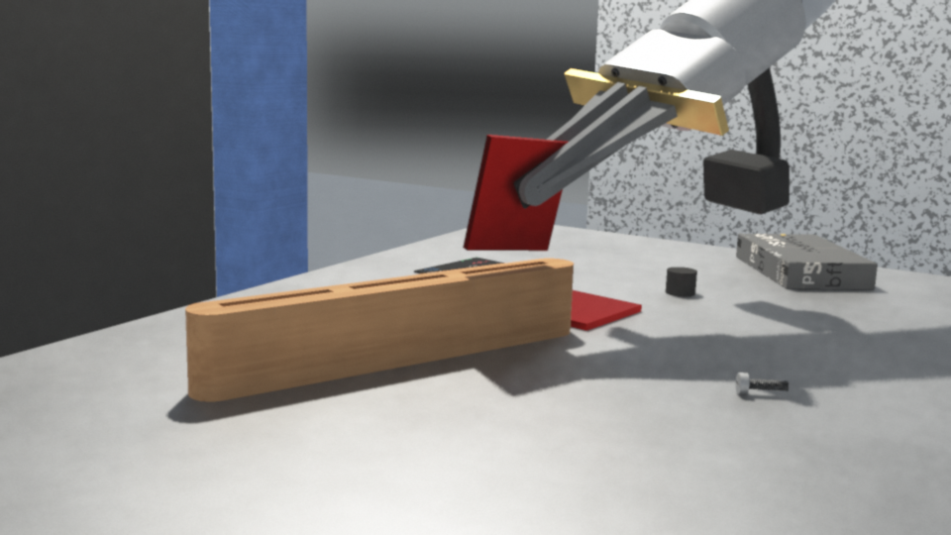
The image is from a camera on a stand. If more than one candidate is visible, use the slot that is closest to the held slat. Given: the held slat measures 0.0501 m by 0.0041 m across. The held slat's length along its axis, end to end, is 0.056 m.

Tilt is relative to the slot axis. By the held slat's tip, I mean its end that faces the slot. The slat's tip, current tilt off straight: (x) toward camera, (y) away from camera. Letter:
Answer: y
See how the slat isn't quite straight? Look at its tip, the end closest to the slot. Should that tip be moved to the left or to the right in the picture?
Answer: Right
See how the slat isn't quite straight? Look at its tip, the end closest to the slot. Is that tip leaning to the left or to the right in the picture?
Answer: Left
